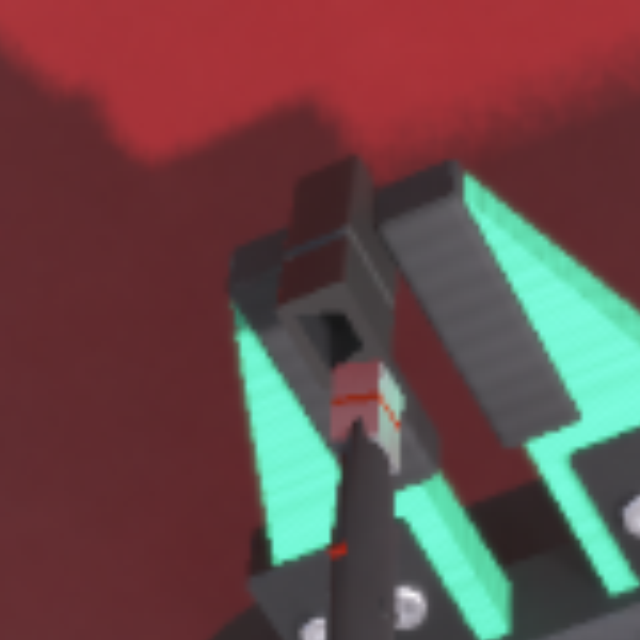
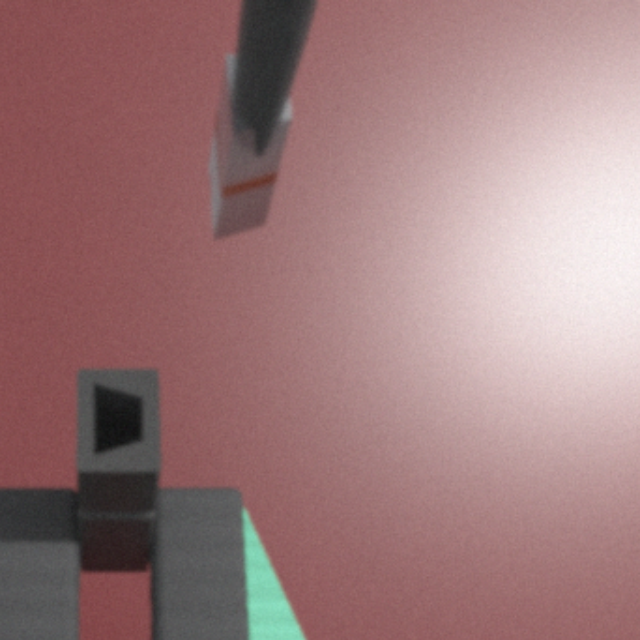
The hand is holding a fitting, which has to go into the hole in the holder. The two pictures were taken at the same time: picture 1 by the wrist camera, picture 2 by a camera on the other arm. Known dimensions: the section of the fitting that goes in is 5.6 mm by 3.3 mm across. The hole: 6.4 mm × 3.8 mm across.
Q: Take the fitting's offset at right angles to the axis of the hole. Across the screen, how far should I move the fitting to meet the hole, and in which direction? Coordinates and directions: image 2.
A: 6.4 mm to the left
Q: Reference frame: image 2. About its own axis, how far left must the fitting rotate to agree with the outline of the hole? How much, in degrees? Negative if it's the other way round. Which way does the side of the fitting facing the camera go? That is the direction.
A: 0.9
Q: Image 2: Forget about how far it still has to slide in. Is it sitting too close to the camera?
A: No
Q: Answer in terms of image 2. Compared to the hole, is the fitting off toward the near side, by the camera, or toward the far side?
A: Toward the far side, 5.9 mm.
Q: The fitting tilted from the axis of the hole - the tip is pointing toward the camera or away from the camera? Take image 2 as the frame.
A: Away
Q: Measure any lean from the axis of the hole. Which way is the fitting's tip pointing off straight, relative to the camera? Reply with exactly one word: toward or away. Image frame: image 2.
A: away
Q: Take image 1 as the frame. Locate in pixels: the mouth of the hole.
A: (333, 337)
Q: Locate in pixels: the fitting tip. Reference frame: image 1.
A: (371, 383)
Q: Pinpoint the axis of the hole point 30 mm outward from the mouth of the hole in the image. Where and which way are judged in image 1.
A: (307, 556)
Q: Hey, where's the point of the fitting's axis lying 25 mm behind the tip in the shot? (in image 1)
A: (361, 600)
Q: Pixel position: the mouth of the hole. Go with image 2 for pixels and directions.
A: (118, 418)
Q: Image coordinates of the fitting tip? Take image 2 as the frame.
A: (236, 204)
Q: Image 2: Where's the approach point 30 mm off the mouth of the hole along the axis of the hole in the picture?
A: (129, 139)
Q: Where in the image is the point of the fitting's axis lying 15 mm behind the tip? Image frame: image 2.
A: (275, 13)
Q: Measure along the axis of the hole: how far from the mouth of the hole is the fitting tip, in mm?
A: 18.8 mm
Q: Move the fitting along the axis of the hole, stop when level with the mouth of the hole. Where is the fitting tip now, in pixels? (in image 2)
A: (207, 362)
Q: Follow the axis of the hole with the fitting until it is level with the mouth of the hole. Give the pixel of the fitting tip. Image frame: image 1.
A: (382, 257)
